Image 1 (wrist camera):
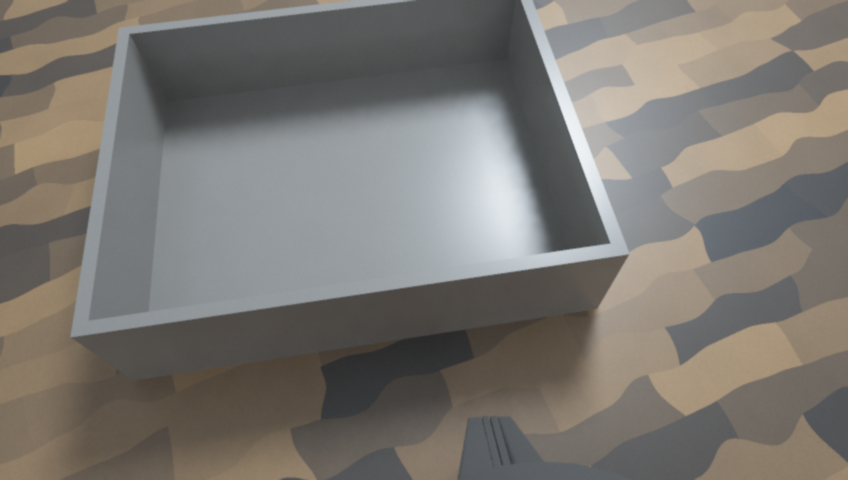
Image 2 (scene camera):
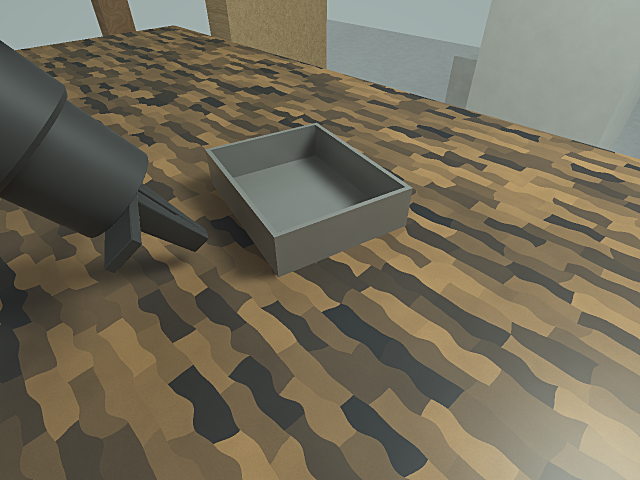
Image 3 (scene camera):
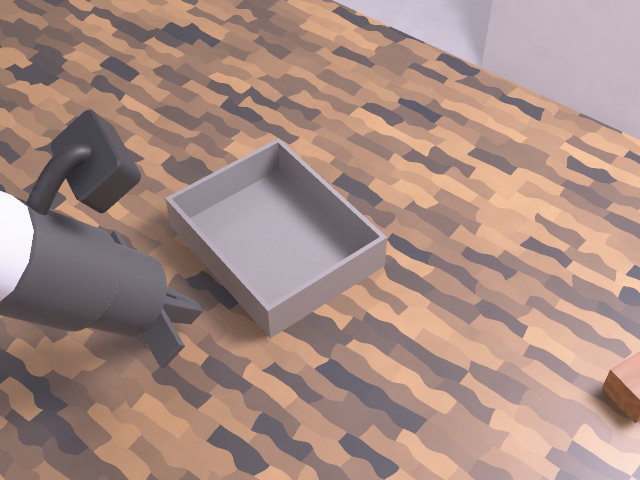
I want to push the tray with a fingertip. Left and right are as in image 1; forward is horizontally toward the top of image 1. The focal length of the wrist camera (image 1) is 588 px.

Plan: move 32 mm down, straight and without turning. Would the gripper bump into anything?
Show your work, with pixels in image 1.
Path of the gripper's tip: [489, 442] to [481, 463]
Height above the table: 18 mm to -15 mm
After 15 mm, a finger hits the table at [484, 476].
Answer: Yes

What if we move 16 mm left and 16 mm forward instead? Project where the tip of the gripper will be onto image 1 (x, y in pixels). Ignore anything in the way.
[430, 383]
